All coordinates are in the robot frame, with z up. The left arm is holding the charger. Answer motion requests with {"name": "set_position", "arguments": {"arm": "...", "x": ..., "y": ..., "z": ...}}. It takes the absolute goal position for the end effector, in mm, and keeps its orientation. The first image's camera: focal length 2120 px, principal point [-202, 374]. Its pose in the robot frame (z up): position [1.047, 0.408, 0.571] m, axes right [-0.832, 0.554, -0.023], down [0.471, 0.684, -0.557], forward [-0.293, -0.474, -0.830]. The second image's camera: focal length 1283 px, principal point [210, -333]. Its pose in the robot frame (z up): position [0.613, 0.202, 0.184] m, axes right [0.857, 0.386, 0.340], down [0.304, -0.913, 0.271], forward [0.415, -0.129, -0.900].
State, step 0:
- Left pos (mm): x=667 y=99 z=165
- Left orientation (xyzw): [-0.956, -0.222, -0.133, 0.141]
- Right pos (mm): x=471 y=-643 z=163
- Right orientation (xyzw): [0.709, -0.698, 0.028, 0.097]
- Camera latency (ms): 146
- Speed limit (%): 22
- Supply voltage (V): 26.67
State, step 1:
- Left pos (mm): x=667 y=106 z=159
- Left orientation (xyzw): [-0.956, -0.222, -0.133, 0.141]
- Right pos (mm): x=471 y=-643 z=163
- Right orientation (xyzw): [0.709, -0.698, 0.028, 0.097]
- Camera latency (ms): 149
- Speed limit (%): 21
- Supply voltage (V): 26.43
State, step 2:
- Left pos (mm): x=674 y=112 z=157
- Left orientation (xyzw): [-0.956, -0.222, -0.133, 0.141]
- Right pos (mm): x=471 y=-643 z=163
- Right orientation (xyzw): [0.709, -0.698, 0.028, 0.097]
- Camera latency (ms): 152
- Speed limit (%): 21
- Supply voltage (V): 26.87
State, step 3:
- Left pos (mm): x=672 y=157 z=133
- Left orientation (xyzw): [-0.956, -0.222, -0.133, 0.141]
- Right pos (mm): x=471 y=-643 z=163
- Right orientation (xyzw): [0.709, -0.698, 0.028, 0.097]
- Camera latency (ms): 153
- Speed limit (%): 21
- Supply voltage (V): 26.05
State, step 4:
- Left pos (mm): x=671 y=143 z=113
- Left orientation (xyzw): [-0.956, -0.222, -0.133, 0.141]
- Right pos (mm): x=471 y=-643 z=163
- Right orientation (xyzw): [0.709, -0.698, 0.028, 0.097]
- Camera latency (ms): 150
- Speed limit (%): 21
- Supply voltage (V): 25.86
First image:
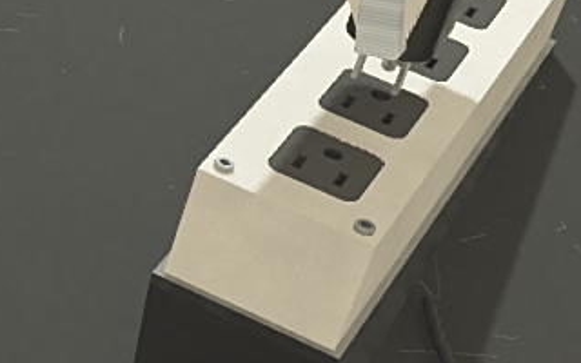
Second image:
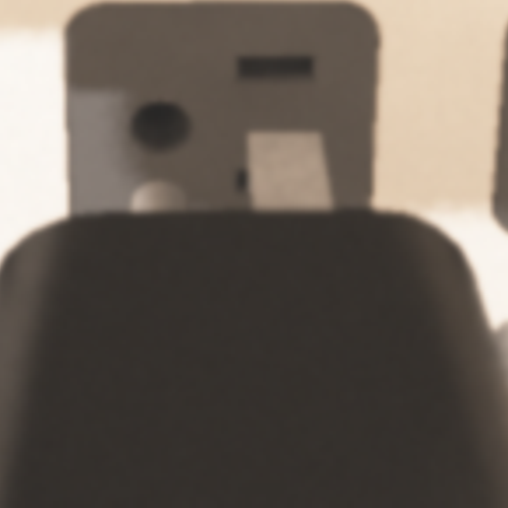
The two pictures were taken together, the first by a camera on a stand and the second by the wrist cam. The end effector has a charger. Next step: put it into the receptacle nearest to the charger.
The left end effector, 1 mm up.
{"name": "set_position", "arguments": {"arm": "left", "x": 671, "y": 143, "z": 114}}

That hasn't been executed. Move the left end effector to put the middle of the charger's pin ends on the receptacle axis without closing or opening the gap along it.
{"name": "set_position", "arguments": {"arm": "left", "x": 671, "y": 144, "z": 113}}

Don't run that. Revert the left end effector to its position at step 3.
{"name": "set_position", "arguments": {"arm": "left", "x": 672, "y": 157, "z": 133}}
